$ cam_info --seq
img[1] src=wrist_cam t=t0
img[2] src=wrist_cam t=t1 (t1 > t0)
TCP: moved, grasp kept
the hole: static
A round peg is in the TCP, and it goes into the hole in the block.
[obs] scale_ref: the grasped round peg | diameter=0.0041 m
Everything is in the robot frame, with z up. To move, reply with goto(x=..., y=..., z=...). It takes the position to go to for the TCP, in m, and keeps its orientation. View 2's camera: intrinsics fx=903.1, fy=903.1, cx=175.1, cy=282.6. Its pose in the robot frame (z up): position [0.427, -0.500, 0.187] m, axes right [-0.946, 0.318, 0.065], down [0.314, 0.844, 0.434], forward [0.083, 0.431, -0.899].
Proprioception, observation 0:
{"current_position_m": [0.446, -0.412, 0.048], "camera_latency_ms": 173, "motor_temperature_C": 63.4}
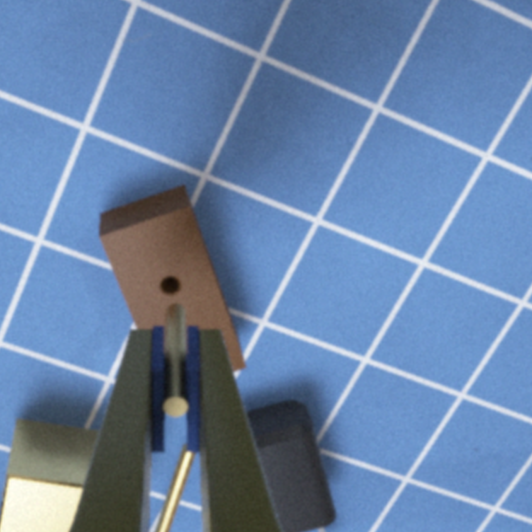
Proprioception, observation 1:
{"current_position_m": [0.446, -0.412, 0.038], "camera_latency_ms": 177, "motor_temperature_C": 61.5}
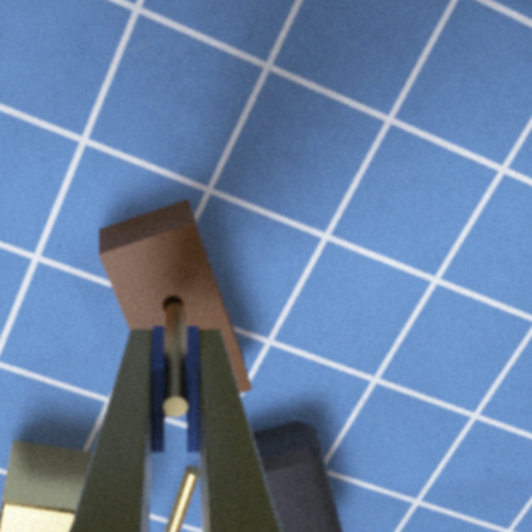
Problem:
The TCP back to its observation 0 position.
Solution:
goto(x=0.446, y=-0.412, z=0.048)

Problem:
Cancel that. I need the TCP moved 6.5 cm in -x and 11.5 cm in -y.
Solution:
goto(x=0.381, y=-0.527, z=0.038)

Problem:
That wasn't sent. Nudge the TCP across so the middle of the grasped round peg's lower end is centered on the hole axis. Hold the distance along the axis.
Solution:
goto(x=0.447, y=-0.410, z=0.038)
